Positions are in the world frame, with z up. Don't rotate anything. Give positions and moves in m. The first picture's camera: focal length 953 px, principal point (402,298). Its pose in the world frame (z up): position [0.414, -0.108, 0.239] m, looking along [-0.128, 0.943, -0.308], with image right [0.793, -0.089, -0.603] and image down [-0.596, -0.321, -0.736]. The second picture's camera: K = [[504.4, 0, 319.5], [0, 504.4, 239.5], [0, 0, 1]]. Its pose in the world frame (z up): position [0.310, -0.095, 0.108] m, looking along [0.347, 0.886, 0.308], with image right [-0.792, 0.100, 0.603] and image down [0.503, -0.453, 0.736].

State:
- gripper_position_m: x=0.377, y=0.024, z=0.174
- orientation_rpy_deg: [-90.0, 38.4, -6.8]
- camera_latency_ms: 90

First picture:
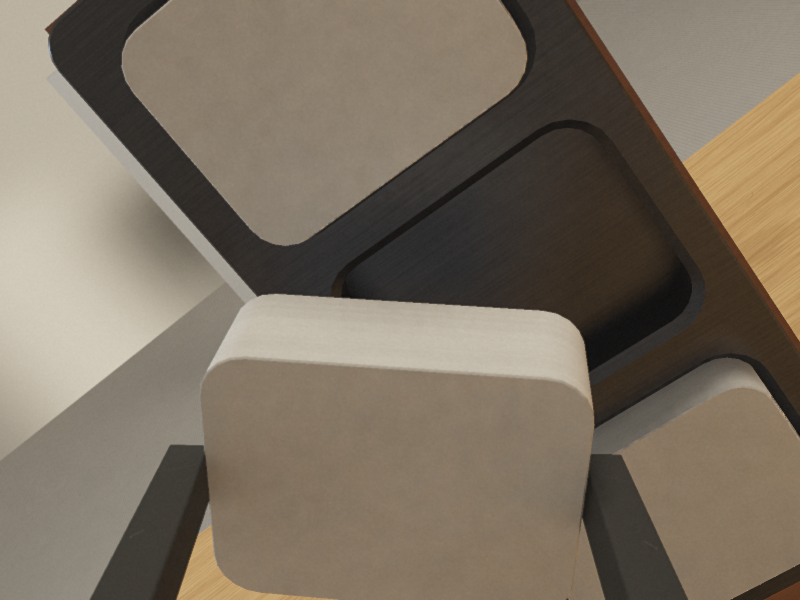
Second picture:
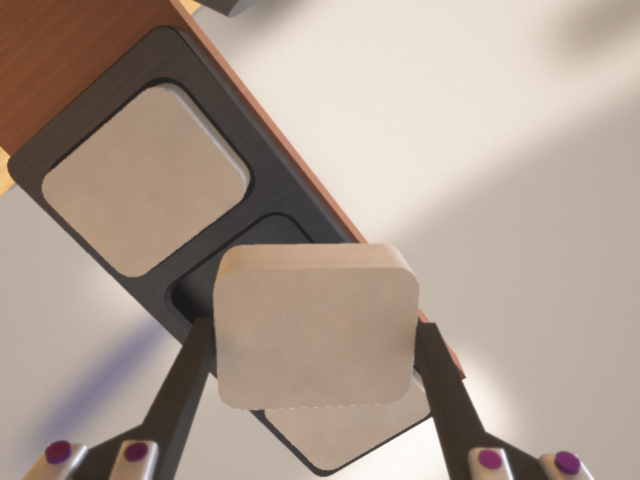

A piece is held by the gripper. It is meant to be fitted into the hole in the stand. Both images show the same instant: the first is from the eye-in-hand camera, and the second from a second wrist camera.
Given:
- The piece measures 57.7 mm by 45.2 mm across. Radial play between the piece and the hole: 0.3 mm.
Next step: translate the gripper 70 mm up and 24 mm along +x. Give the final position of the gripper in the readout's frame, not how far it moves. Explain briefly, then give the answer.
Now at x=0.377, y=0.024, z=0.174
Move by x=0.024, y=0.000, z=0.070
x: 0.377 + 0.024 = 0.401
y: 0.024 + 0.000 = 0.024
z: 0.174 + 0.070 = 0.244
=> x=0.401, y=0.024, z=0.244
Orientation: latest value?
[-90.0, 38.4, -6.8]
